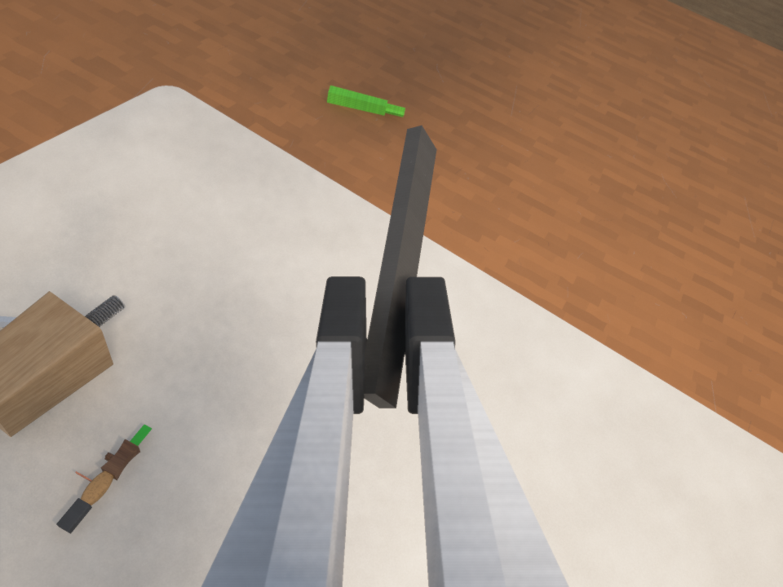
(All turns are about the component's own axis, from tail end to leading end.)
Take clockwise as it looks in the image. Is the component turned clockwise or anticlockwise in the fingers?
anticlockwise
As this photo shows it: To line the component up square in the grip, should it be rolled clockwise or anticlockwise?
clockwise
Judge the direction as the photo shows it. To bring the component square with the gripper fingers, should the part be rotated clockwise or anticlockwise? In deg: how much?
clockwise, 29°
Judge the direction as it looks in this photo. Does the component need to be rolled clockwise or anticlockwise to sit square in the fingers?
clockwise
